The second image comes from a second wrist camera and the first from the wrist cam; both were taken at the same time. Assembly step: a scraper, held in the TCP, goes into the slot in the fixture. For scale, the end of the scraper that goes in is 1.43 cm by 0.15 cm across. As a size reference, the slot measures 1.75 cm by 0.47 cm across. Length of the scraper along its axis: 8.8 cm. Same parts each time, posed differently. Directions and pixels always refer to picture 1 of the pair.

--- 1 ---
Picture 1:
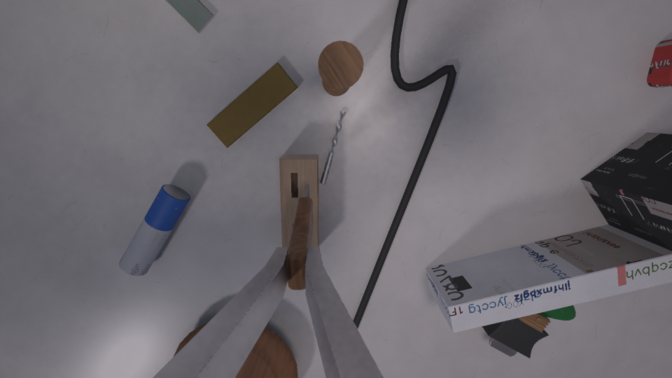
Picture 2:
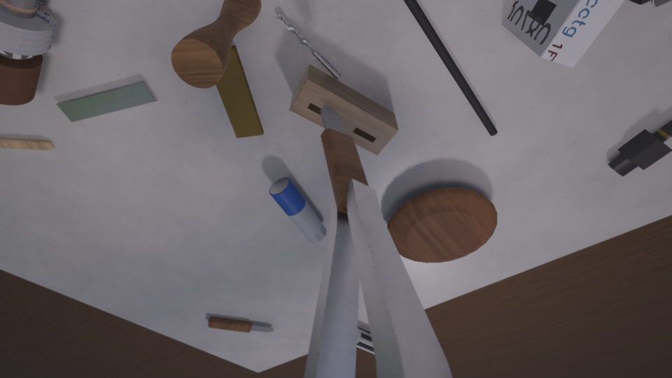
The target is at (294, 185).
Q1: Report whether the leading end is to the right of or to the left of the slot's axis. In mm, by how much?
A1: right, 10.3 mm
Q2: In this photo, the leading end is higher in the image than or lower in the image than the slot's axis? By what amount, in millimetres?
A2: lower, 0.7 mm
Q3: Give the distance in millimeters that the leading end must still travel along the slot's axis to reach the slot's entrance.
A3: 8.9 mm

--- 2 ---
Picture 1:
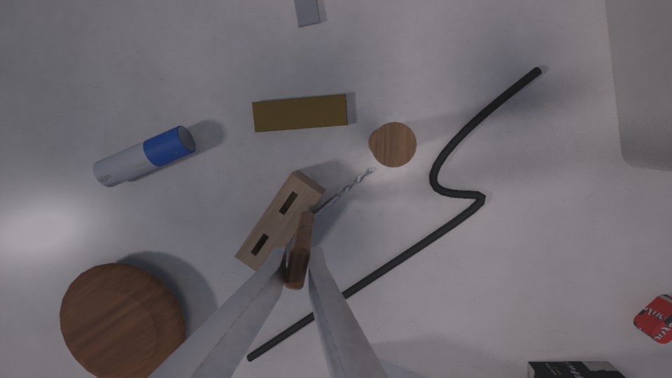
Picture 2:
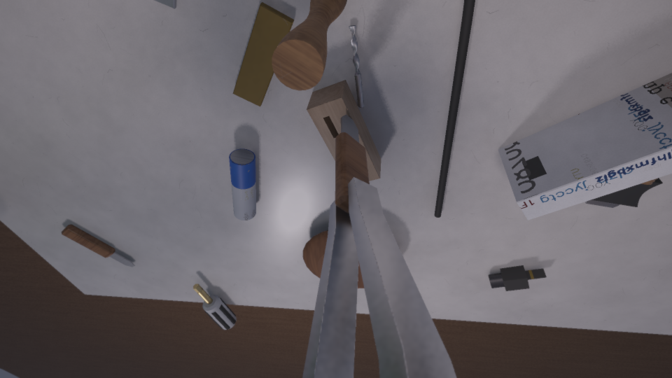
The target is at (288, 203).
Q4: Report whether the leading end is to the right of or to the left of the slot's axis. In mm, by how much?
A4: right, 13.7 mm
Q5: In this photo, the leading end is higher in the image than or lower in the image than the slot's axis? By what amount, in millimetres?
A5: lower, 5.7 mm
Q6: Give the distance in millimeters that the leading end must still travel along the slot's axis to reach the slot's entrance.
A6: 0.4 mm

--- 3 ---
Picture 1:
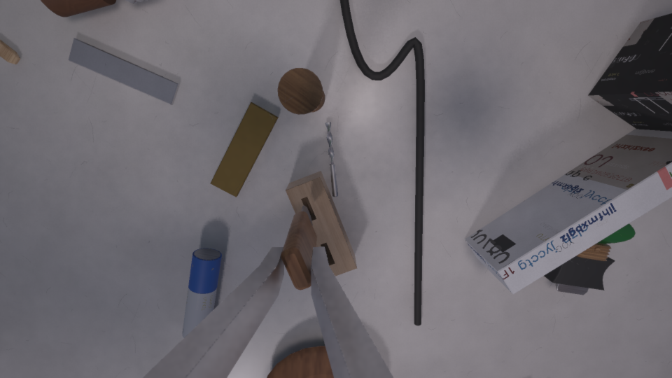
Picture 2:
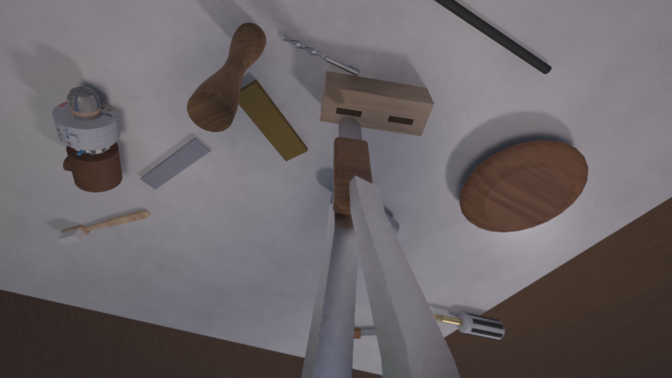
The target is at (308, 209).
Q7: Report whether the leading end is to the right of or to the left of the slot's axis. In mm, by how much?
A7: right, 0.1 mm
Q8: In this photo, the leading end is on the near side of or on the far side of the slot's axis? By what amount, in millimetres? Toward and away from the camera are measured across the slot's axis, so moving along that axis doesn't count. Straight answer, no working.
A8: near side, 0.1 mm
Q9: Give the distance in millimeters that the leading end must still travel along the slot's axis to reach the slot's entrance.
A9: 6.8 mm

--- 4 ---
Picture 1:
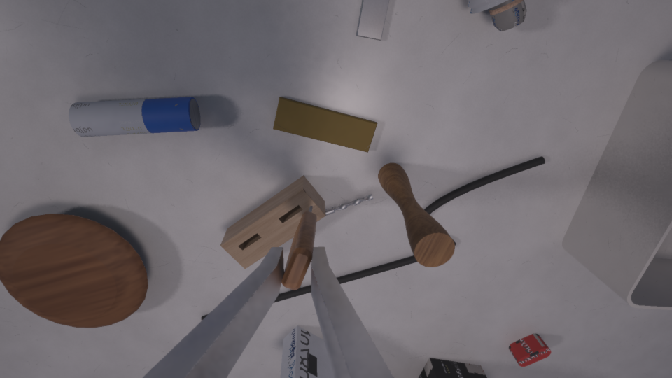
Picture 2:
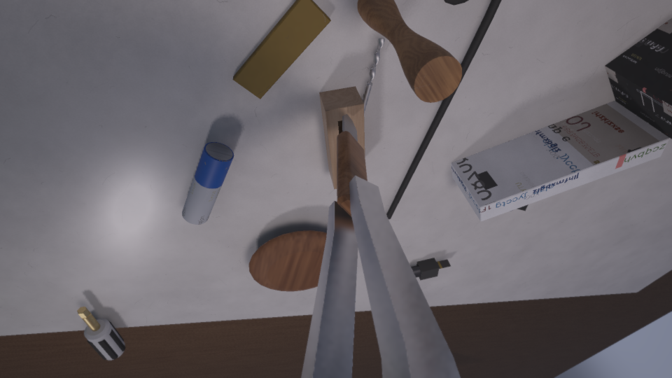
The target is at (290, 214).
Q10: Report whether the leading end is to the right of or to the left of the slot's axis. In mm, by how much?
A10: right, 12.0 mm
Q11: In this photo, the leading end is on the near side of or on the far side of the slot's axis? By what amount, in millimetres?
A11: near side, 3.3 mm
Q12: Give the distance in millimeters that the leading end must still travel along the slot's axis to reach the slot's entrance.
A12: 1.6 mm

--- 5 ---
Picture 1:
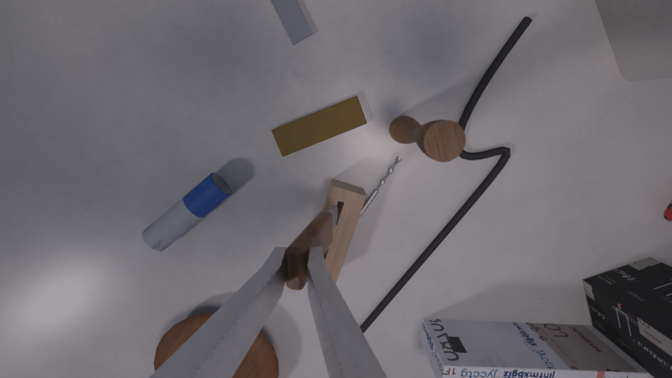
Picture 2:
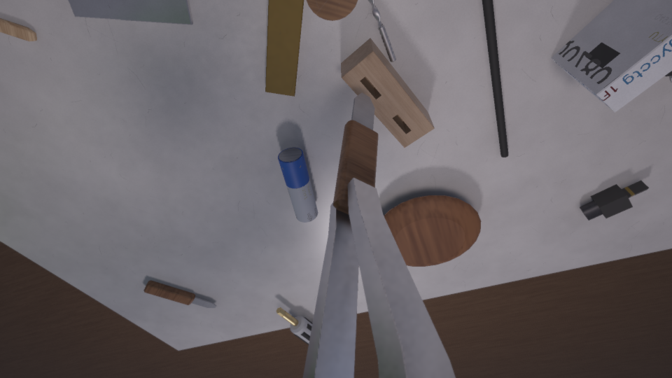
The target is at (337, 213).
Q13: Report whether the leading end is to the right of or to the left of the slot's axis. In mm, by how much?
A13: left, 0.2 mm
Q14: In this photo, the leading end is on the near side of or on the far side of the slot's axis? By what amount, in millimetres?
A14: near side, 5.0 mm
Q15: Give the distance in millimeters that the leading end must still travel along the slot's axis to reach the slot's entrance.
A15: 14.1 mm
